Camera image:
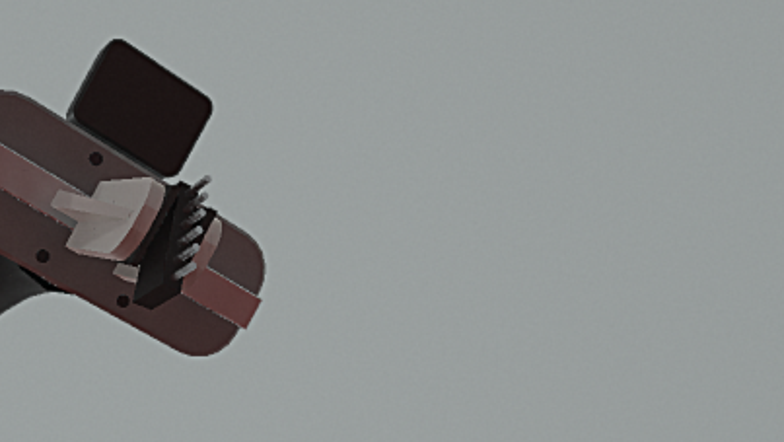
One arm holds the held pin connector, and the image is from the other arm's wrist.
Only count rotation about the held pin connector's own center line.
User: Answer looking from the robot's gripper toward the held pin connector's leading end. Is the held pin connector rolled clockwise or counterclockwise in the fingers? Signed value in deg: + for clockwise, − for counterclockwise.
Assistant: 9.6
